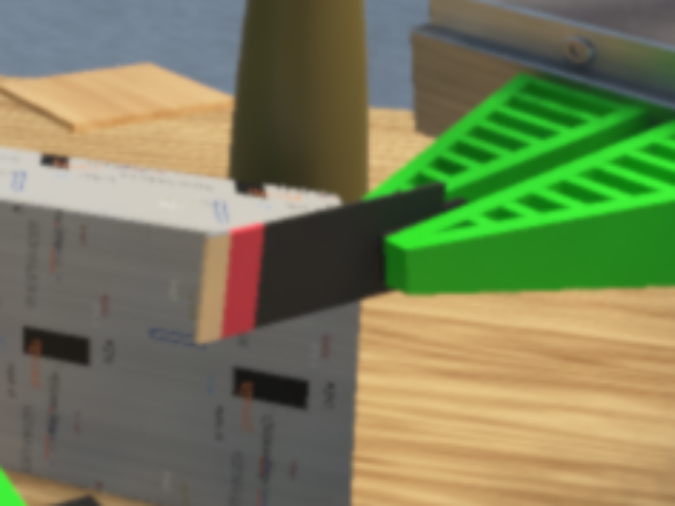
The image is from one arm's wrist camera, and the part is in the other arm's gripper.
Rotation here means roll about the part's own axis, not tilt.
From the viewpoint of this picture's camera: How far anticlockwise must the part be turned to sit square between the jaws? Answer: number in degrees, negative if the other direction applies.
7.7
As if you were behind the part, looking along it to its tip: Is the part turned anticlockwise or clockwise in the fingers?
anticlockwise
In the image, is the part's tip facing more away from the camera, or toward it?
toward
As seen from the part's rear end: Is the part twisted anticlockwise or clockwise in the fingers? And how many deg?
anticlockwise, 7.7°
